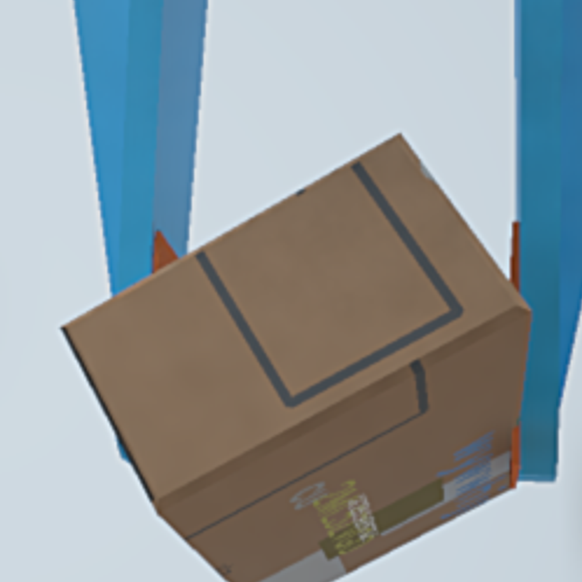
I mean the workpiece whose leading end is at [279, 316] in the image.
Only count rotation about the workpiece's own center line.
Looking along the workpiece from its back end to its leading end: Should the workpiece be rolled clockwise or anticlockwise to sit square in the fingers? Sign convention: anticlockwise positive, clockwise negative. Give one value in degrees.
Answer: 32
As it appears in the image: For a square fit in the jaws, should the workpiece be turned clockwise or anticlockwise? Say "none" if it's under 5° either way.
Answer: Clockwise
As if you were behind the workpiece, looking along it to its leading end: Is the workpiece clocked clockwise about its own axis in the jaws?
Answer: Yes
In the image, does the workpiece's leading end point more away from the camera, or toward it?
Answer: Toward
